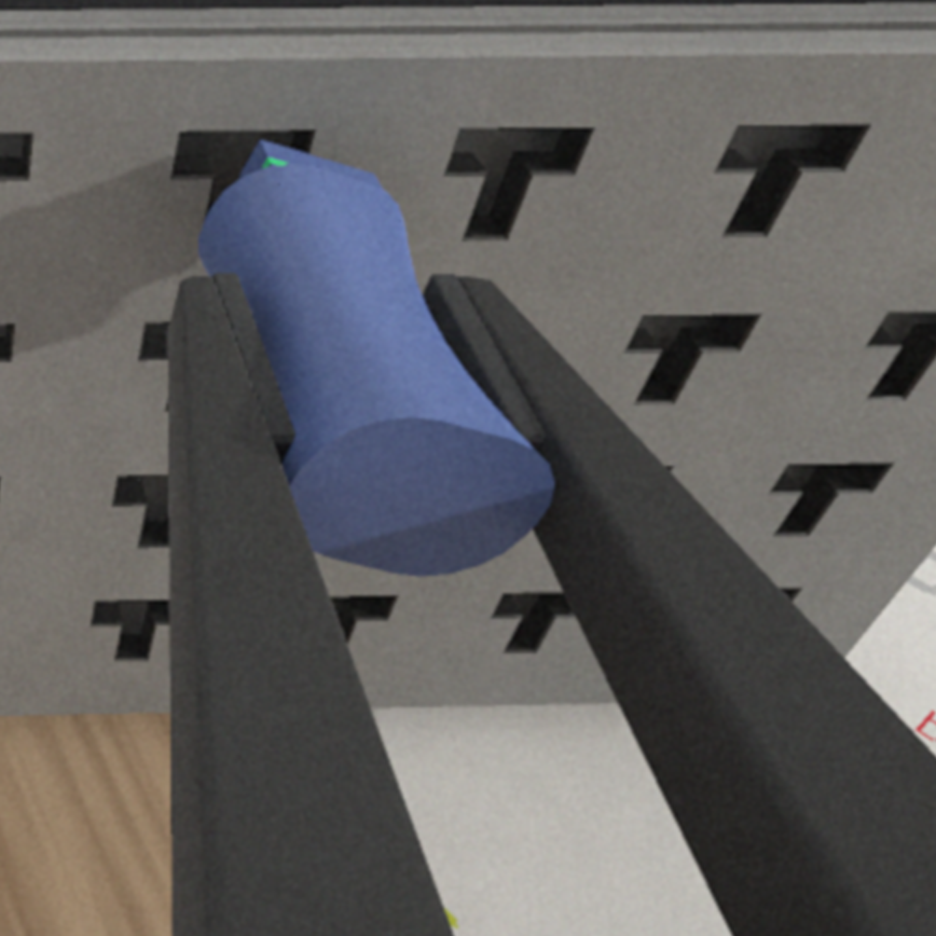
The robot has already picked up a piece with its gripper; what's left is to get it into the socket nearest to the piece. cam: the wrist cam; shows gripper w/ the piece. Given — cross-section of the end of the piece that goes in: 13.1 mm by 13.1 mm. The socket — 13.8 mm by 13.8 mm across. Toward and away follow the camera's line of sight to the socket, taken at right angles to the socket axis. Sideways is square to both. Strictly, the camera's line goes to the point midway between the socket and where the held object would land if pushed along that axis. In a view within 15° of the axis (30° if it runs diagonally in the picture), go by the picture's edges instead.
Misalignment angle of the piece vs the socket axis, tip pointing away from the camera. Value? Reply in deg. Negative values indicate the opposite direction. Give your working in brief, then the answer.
If it were straight, the piece would be seen about 38° from end-on
It's seen about 36° from end-on
Its tail end leans 38 - 36 = 2° closer to the camera, so its tip points farther from the camera
Final answer: 2
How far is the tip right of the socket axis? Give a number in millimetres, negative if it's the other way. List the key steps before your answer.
Tip at [285, 204], socket at [234, 189]
Gap along the axis ≈ 3.0 mm
Pushed straight in, it lands at [277, 189]
Its miss has a component of 37.6 px right
Scale that way ≈ 9.7 px/mm
Offset = 37.6 / 9.7 = 3.9 mm
Final answer: 3.9
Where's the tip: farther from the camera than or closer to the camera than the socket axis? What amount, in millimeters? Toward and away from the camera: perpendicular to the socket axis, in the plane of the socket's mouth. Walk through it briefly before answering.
Tip at [285, 204], socket at [234, 189]
Gap along the axis ≈ 3.0 mm
Pushed straight in, it lands at [277, 189]
Its miss has a component of 19.3 px farther from the camera
Scale that way ≈ 7.38 px/mm
Offset = 19.3 / 7.38 = 2.6 mm
Final answer: farther, 2.6 mm
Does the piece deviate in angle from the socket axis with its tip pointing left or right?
right
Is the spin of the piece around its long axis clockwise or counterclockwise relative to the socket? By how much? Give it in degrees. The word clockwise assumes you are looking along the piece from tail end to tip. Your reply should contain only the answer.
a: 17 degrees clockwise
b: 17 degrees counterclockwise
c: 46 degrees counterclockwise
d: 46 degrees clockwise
a
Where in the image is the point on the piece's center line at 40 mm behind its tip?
[403, 470]
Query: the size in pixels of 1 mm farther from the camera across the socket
7.4
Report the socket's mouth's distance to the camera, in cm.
13.9 cm
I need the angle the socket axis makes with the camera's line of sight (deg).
36 degrees
